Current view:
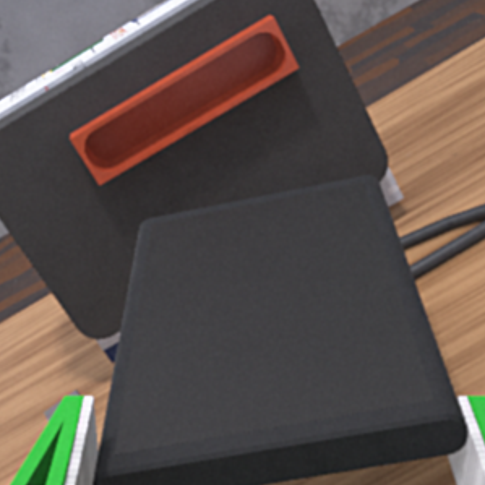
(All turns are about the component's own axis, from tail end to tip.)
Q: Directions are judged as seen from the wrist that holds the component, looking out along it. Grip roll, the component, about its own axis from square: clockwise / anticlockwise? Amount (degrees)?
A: anticlockwise, 12°
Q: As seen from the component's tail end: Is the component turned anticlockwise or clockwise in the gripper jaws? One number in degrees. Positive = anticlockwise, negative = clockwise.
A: 12
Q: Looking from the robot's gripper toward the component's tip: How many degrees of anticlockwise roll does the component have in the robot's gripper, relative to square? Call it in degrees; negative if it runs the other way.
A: 12
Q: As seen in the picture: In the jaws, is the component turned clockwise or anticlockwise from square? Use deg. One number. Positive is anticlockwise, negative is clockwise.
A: 12
